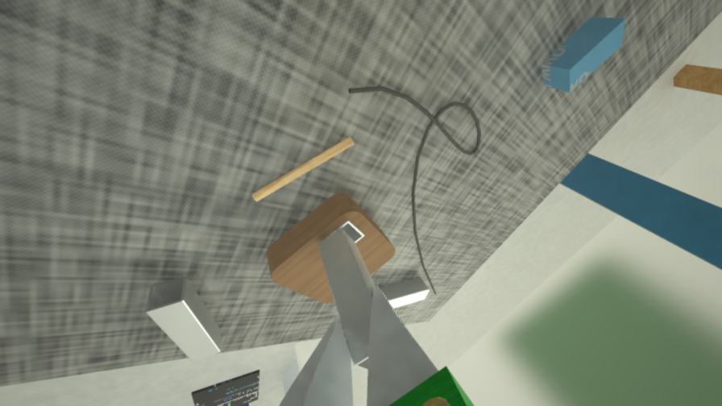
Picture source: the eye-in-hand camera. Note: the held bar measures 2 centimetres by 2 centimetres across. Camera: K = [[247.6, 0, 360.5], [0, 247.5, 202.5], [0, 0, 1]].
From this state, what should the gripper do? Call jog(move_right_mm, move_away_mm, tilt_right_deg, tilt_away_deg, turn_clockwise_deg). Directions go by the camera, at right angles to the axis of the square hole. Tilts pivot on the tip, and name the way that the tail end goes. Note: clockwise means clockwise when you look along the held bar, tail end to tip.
jog(6.1, 2.7, 4, 3, -4)
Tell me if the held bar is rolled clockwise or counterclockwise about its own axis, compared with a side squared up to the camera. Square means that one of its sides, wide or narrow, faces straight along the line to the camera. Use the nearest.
counterclockwise
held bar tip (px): [336, 243]
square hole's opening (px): [344, 238]
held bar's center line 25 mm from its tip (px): [347, 272]
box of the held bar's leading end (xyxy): [316, 227, 355, 258]
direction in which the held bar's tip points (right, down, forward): [-0.34, -0.57, 0.75]
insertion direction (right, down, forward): [-0.41, -0.58, 0.71]
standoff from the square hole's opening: 3.2 mm
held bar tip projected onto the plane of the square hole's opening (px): [335, 240]
